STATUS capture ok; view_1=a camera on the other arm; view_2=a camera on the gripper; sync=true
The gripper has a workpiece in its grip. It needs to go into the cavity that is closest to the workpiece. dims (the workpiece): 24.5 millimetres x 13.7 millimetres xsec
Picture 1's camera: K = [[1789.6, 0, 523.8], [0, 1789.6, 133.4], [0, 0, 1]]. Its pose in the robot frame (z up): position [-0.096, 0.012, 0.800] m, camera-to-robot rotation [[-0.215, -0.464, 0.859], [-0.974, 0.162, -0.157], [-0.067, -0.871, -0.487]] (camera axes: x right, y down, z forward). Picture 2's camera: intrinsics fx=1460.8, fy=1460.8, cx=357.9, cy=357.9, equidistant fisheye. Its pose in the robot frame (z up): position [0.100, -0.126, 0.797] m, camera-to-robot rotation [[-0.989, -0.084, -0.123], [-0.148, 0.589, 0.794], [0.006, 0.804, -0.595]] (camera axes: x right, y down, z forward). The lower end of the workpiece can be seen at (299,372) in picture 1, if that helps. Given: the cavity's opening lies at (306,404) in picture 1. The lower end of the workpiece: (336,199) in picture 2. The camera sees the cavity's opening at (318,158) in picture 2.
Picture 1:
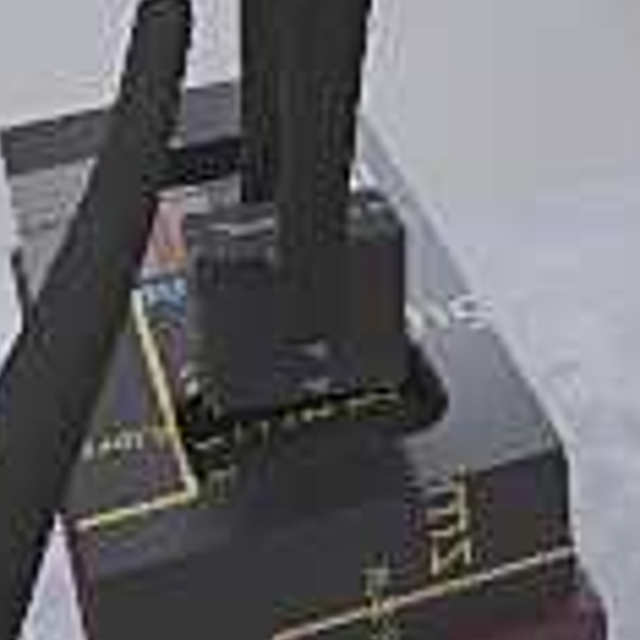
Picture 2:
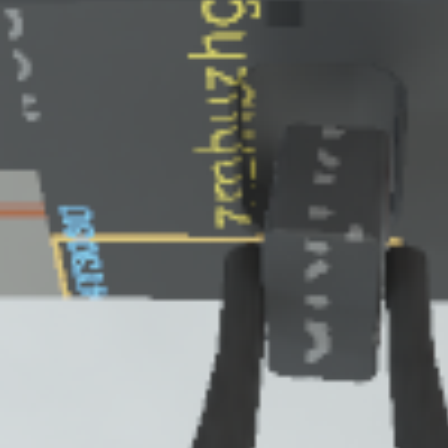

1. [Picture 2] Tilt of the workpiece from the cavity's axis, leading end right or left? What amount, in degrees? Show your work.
Leading end at (336,199)
20 mm back along its center line: (321,311)
If it were straight, that would be at (336,324)
The difference has a component of 15.0 px left
At about 8.5 px/mm, that's 15.0 / 8.5 = 1.8 mm
Its rear end leans asin(1.8 / 20) = 5° that way, so its leading end points right
Answer: 5 degrees right
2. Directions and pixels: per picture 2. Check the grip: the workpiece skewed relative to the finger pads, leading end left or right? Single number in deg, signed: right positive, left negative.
5
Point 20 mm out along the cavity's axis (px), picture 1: (285,270)
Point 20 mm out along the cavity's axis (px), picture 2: (316,276)
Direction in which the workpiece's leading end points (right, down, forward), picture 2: [0.08, -0.73, 0.68]
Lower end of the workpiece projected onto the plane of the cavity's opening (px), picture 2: (337,161)
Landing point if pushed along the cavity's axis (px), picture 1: (307,417)
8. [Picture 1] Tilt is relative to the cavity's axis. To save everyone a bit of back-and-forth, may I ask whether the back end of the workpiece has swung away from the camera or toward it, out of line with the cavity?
Away
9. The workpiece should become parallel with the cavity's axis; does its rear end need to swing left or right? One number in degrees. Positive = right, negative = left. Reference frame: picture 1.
-5
